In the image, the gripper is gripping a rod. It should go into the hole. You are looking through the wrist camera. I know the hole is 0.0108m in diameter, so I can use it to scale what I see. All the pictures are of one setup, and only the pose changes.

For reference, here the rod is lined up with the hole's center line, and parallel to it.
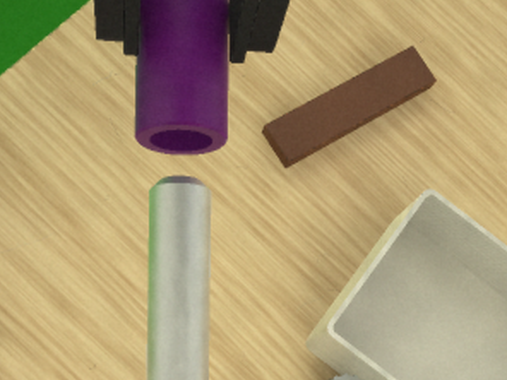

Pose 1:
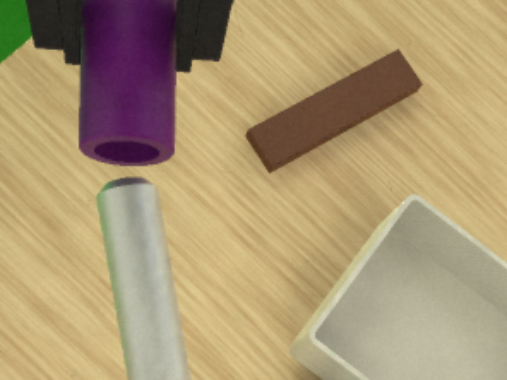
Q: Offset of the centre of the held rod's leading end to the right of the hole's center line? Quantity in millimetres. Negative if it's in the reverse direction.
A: -0.2
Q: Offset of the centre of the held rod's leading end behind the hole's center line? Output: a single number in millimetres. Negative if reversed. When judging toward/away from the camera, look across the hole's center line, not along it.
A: 2.2
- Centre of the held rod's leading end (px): (125, 183)
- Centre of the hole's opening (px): (127, 152)
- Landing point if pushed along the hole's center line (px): (125, 156)
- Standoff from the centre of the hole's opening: 4.6 mm

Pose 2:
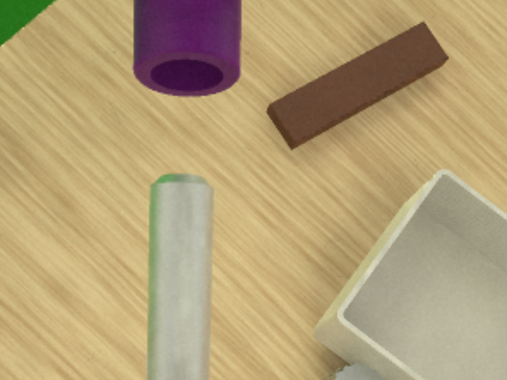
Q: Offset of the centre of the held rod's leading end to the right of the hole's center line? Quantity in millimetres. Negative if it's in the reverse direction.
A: -0.6
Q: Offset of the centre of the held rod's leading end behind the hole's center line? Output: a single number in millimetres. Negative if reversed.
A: 11.6
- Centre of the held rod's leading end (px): (182, 177)
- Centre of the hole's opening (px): (187, 76)
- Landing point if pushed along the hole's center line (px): (183, 106)
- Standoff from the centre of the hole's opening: 11.7 mm

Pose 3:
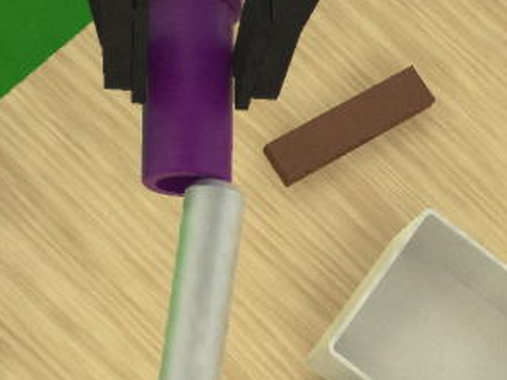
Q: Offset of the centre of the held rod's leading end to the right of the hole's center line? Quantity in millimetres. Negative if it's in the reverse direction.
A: 5.2
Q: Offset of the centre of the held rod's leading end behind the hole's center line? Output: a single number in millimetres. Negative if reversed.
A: -2.0
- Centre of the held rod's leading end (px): (216, 185)
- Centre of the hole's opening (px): (186, 185)
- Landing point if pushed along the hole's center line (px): (216, 182)
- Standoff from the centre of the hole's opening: 0.6 mm
